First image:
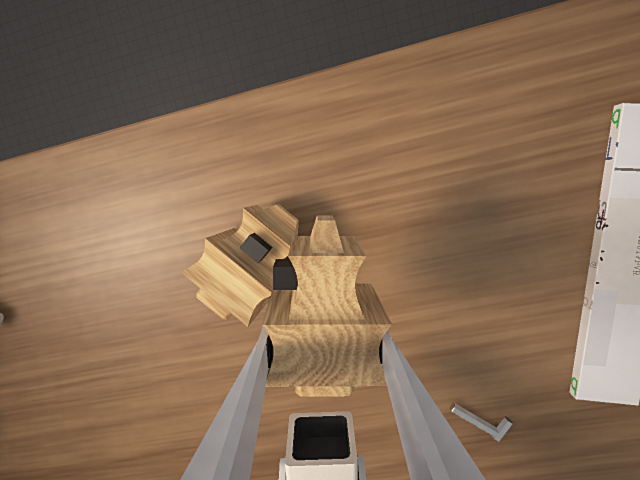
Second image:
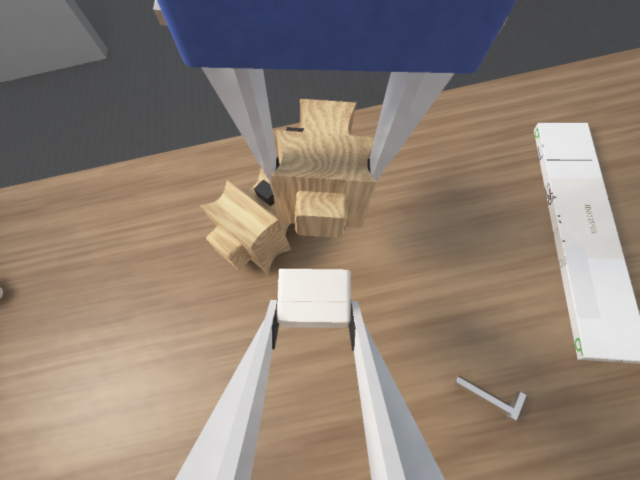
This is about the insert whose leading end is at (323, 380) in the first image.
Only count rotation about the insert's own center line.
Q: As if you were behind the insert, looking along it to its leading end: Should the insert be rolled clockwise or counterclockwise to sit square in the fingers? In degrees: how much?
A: 1 degree clockwise
